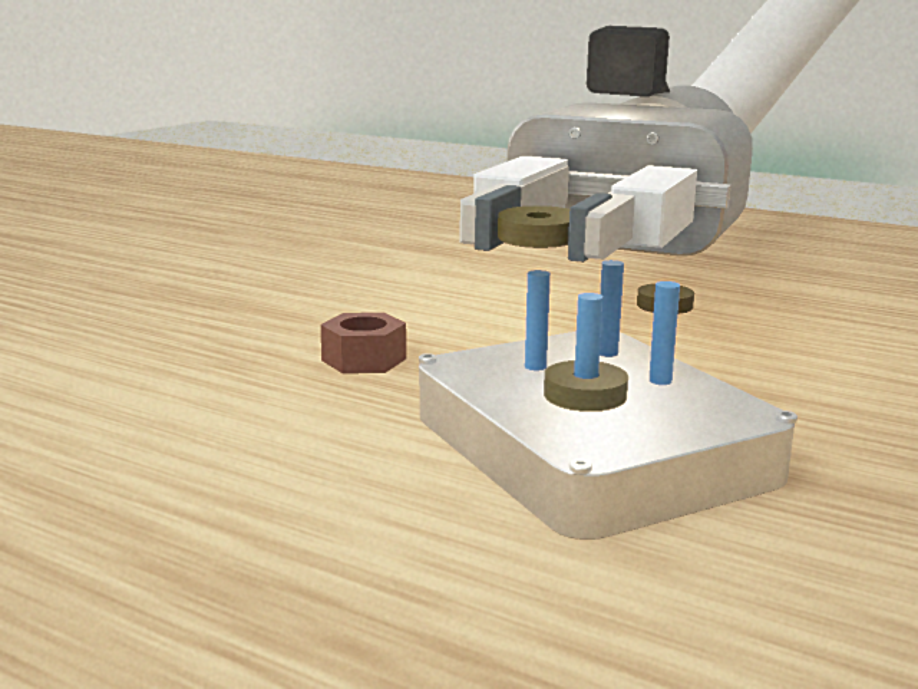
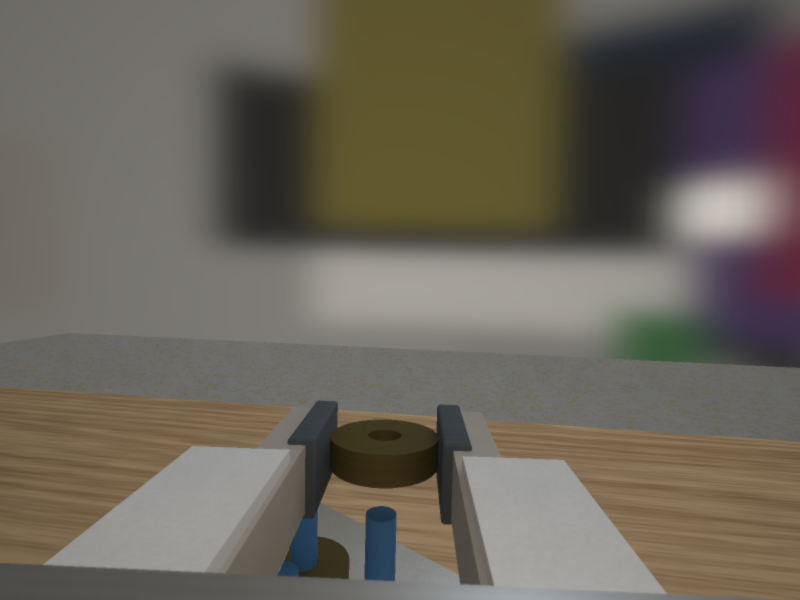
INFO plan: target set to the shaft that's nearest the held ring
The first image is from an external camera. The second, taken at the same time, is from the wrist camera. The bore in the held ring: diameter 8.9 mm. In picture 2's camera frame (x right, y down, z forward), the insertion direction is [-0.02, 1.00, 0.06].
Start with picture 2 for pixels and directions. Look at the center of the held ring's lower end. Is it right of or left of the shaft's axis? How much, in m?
Right, 0.0005 m

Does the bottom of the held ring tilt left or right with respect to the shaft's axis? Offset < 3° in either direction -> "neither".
neither

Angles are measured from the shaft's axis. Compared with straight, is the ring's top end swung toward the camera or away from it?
The top end is swung away from the camera.
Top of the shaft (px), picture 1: (538,273)
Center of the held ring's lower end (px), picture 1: (538,237)
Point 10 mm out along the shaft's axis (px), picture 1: (539,245)
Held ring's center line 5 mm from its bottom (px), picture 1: (538,223)
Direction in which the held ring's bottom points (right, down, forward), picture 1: [0.00, 0.93, 0.36]
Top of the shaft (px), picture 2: (381,513)
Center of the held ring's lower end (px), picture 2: (384,465)
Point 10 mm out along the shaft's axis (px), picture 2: (382,477)
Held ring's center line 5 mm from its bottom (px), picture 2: (384,446)
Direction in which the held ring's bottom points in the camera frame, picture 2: [-0.02, 1.00, 0.03]
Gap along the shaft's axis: 0.0132 m
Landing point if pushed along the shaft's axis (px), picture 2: (382,512)
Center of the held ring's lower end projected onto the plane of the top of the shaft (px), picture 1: (537,273)
